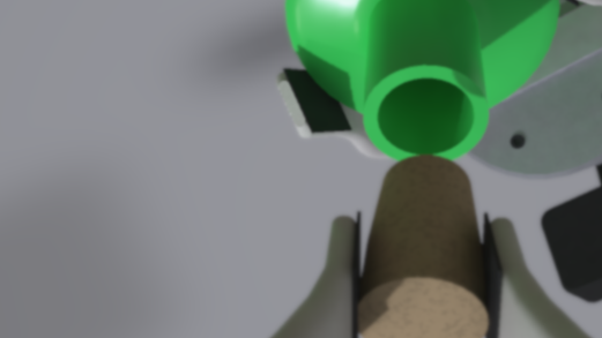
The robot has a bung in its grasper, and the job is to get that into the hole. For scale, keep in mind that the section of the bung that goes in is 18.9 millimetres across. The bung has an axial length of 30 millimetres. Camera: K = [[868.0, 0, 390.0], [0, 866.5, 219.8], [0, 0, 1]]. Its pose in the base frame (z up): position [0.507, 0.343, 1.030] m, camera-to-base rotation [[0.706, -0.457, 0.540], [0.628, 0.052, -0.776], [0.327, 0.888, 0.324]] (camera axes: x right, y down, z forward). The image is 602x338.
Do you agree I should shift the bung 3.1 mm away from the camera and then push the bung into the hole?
Not yet. Tilt the bung's back end 3° right, pivoting on its tip. Then make that move, and push it straight in.

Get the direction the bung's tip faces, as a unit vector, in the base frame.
[0.74, -0.56, -0.37]

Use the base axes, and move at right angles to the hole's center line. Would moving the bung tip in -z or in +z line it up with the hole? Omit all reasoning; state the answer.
+z

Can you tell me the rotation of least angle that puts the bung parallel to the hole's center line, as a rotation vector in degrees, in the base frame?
[0, 2, -2]

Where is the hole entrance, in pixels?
[425, 117]

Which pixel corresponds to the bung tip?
[426, 188]

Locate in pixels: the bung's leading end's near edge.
[425, 154]

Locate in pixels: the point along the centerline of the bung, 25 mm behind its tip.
[422, 297]

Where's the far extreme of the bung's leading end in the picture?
[427, 220]

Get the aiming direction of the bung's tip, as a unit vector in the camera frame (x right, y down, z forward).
[0.06, -0.70, 0.71]

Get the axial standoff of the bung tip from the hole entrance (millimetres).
24.1 mm

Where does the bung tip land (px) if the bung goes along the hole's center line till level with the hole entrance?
[423, 105]

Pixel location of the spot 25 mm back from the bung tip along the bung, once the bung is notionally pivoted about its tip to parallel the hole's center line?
[430, 297]
